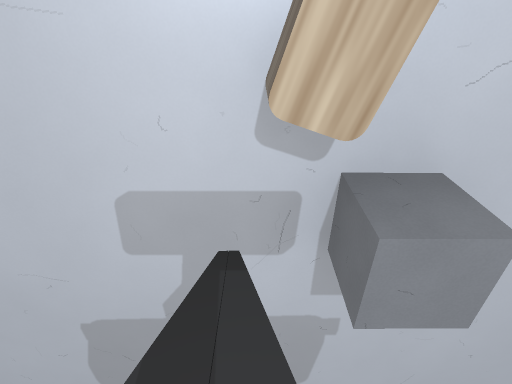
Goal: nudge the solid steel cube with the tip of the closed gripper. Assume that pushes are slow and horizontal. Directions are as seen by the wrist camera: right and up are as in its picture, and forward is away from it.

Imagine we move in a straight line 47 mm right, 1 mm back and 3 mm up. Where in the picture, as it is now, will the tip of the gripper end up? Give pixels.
(365, 257)

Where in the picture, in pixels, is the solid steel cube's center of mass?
(400, 245)

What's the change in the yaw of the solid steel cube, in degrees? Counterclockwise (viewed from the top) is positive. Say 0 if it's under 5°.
0

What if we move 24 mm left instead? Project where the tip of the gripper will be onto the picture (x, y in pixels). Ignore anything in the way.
(163, 265)
